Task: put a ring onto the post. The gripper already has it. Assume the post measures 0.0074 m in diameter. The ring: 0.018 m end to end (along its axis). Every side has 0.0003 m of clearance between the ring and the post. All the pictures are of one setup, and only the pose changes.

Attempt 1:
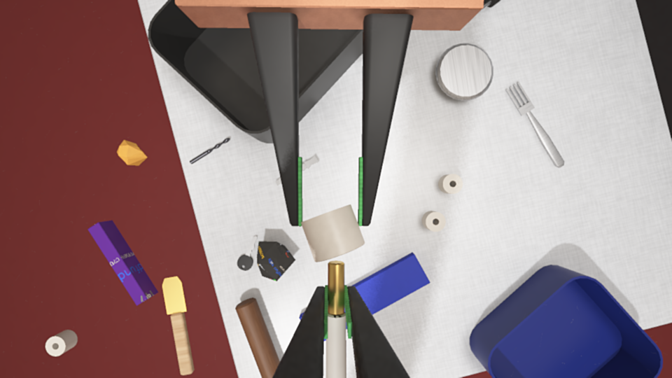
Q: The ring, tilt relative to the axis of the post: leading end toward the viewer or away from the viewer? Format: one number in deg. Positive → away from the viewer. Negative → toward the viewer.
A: -3

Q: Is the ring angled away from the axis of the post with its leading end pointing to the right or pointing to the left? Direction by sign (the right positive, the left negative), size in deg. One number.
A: +20

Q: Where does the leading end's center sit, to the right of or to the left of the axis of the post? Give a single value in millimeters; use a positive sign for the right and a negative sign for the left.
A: +1.7

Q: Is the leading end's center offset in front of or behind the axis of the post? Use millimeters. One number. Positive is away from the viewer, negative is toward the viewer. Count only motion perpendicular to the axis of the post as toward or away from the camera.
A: -0.2

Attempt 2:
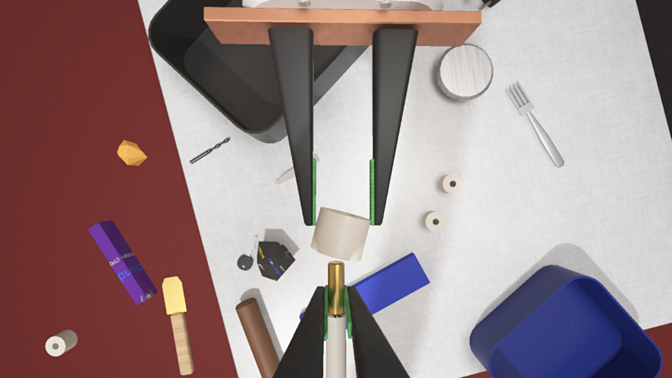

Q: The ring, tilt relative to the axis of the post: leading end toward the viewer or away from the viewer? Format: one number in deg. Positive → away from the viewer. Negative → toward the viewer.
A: +1

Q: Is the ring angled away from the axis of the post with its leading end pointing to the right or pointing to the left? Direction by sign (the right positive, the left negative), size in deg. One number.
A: -14

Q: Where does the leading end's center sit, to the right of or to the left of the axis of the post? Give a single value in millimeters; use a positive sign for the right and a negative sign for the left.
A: -0.3

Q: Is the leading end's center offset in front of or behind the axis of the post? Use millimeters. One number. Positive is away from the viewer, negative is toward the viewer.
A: +4.2

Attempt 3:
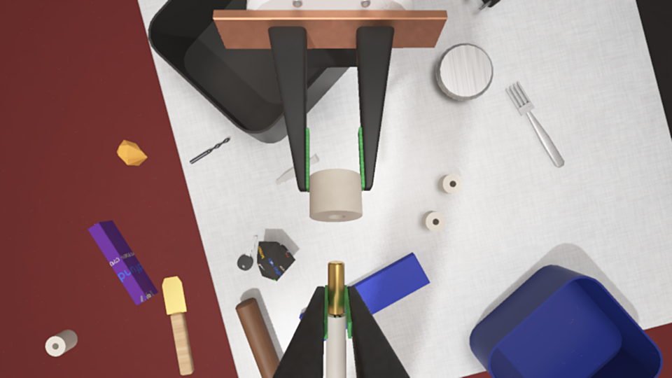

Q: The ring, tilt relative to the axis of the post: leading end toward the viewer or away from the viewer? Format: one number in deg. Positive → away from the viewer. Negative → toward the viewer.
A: -16

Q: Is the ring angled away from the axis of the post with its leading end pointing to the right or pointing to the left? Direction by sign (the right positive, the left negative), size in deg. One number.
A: +1

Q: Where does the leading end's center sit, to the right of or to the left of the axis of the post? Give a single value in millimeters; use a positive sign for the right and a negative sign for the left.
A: 0.0

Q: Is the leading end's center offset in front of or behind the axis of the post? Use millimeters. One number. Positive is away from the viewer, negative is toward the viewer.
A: -0.1

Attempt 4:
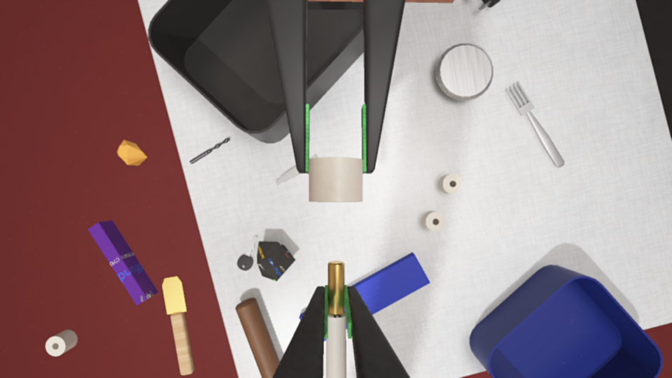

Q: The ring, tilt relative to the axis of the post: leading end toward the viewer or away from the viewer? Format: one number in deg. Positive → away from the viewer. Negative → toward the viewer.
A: 0

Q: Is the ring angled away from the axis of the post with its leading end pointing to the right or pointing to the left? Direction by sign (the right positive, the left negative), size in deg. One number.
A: 0

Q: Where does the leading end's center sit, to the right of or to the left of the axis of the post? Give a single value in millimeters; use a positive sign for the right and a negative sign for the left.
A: -0.2

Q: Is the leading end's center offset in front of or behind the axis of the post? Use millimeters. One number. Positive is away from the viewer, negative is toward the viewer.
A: -1.3

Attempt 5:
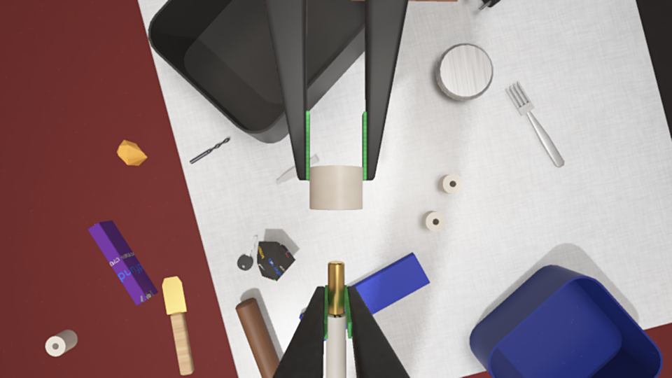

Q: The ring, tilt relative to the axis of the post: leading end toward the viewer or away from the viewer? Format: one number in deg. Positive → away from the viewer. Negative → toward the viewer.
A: 0

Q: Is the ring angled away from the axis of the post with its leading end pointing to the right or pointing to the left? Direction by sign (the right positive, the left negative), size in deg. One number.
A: 0

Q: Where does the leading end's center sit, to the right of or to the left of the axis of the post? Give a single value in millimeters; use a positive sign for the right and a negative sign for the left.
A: 0.0

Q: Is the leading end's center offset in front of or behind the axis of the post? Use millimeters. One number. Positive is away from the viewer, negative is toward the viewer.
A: 0.0

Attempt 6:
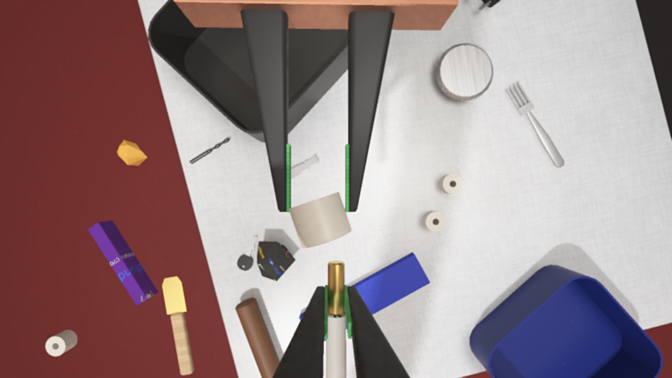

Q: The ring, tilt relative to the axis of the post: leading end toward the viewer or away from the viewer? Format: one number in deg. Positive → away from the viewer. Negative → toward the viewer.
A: 0

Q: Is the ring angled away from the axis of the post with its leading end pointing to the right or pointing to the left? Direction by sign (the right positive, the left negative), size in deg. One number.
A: +19

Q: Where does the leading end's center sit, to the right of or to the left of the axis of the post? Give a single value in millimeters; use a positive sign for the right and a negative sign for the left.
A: -4.1

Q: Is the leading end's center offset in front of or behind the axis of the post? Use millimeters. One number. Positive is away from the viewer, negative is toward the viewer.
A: +1.8

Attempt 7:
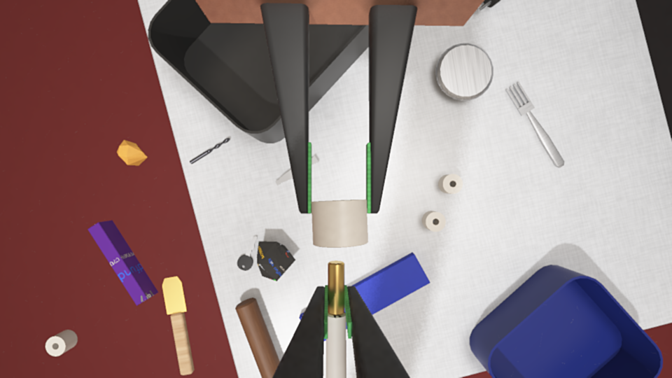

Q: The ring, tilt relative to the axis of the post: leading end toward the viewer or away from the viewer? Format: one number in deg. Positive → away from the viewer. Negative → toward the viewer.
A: 0

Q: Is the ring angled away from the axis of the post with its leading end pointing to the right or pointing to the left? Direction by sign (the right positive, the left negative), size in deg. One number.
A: +2

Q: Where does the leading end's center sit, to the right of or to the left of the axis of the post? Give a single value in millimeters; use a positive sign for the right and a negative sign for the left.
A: +1.9

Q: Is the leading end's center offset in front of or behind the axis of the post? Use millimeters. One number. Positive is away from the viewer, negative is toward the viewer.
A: -4.4

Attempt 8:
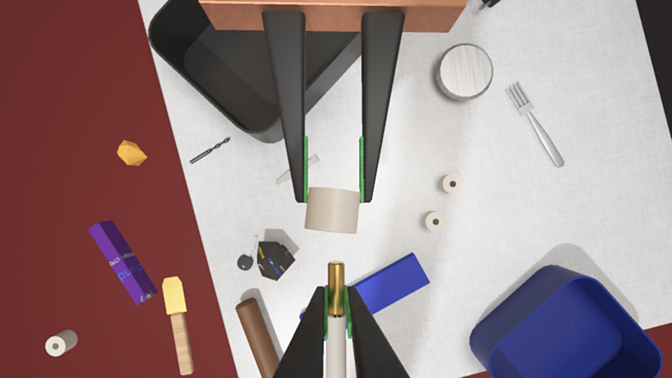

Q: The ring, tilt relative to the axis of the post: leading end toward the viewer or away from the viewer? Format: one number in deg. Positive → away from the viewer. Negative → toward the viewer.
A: -4

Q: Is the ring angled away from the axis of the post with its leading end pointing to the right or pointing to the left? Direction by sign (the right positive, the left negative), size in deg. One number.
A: -6

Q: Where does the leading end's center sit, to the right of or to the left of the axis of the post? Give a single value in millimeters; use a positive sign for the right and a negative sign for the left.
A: -2.6

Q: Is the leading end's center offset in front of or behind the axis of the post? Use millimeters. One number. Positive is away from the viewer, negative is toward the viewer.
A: +2.4
